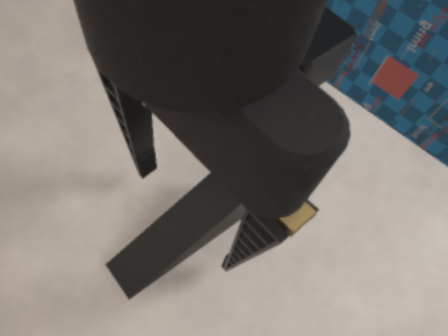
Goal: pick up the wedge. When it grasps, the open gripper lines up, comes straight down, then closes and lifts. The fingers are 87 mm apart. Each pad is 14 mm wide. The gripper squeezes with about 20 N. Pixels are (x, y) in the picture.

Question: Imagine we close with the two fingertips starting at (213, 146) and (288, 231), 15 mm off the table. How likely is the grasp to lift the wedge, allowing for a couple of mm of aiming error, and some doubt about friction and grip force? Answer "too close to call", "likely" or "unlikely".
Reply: too close to call
